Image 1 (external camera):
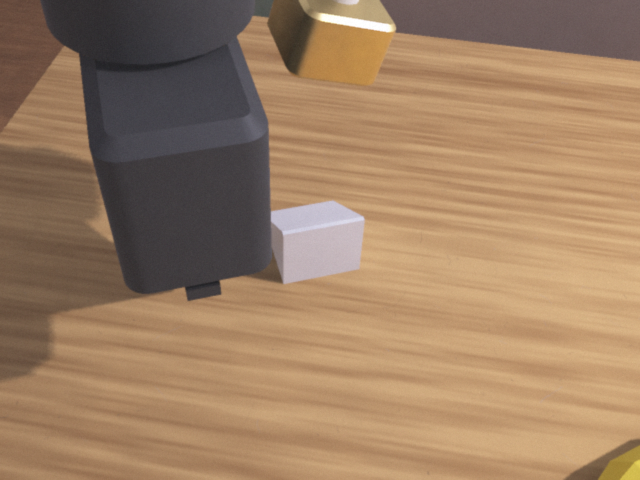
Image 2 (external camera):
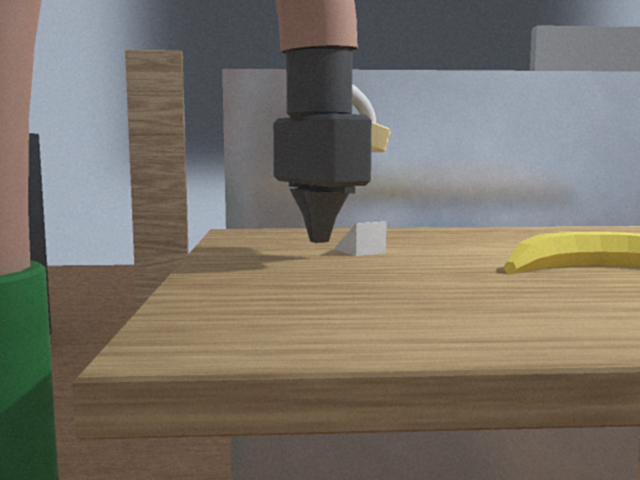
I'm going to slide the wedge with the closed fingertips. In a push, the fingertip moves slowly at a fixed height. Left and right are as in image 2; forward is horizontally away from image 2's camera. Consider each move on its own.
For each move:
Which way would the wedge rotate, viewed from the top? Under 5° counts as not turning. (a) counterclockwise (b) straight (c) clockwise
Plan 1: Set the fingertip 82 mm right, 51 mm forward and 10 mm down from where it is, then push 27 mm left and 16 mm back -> c
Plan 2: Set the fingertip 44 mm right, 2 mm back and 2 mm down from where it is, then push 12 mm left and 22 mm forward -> c
